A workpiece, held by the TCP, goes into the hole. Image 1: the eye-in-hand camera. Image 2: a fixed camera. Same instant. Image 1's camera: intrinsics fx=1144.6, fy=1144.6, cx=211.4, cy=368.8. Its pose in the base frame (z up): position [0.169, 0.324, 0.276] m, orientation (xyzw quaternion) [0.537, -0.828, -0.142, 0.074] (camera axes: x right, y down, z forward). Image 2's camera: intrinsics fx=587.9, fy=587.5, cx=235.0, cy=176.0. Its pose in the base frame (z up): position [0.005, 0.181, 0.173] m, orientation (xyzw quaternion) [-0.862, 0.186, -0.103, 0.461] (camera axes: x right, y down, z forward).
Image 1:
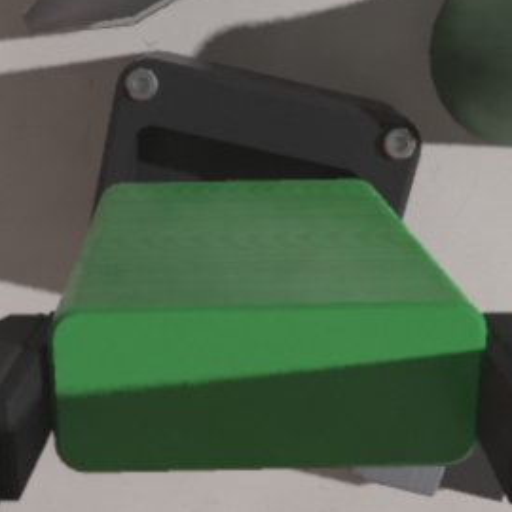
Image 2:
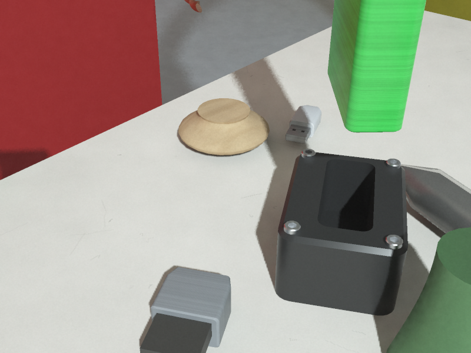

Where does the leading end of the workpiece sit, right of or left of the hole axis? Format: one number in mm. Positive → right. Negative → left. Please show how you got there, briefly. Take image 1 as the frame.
Leading end at (238, 236), hole at (241, 196)
Gap along the axis ≈ 42.6 mm
Pushed straight in, it lands at (239, 195)
Its miss has a component of 1.5 px left
Scale that way ≈ 4.7 px/mm
Offset = 1.5 / 4.7 = 0.3 mm
So: -0.3

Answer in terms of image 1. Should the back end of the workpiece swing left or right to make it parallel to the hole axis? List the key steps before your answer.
Leading end at (238, 236)
50 mm back along its center line: (253, 315)
If it were straight, that would be at (236, 311)
The difference has a component of 17.3 px right
At about 7.34 px/mm, that's 17.3 / 7.34 = 2.4 mm
Its back end leans asin(2.4 / 50) = 3° that way, so its leading end points left
So: Left

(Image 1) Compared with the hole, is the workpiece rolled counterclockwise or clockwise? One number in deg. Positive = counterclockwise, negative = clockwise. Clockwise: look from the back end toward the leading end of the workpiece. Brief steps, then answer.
Across its leading end, its midline runs from (106, 238) to (370, 234)
Matched to the hole, that would run from (108, 208) to (366, 263)
So it's rolled about 13° counterclockwise
So: 13
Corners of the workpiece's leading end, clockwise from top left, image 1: (103, 187), (372, 182), (369, 284), (108, 289)
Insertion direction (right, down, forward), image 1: [0.03, -0.31, 0.95]
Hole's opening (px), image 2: (348, 192)
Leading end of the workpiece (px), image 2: (361, 98)
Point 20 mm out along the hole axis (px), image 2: (353, 150)
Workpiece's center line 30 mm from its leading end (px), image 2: (372, 22)
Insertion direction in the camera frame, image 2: [-0.01, 0.83, 0.55]
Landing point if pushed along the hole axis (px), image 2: (348, 191)
